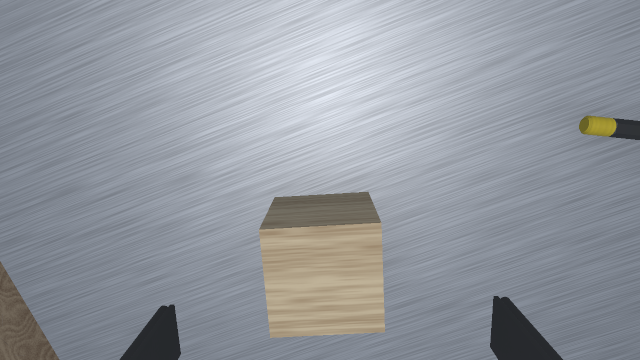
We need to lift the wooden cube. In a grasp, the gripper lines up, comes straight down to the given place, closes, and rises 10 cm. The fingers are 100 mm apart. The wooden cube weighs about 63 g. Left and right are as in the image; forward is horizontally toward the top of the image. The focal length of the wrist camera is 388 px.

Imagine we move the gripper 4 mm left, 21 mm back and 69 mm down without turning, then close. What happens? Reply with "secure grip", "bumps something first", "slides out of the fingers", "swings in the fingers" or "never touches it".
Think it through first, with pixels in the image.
Open fingertips: (223, 286) and (421, 280)
Their height above the table: 9 mm
Way in: clear.
The fingers overlap it by 38 mm from their tips.
Width at the pads: 46 mm
Once gripped, the pads press on it head-on.
Weight: about 63 g
Center of mass: (324, 257), 21 mm horizontally from the middle of where it's gripped
The pads can hold that.
Answer: secure grip

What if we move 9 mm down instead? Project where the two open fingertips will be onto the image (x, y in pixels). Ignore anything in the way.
(188, 313) and (479, 305)
